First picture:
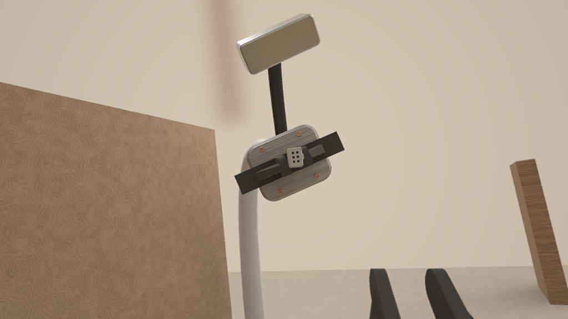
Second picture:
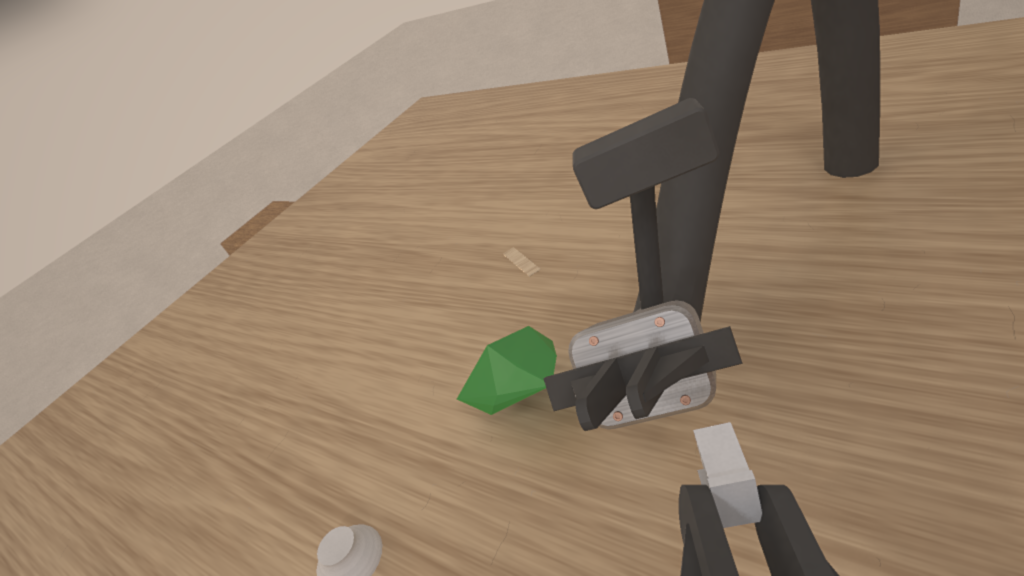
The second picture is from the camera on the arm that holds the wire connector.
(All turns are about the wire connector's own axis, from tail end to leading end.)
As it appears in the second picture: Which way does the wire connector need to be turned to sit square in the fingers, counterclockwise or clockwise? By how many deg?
Clockwise, 17 degrees
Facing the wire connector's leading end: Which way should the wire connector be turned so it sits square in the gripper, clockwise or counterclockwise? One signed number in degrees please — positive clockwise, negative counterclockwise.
-17
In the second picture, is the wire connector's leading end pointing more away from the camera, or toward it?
Away
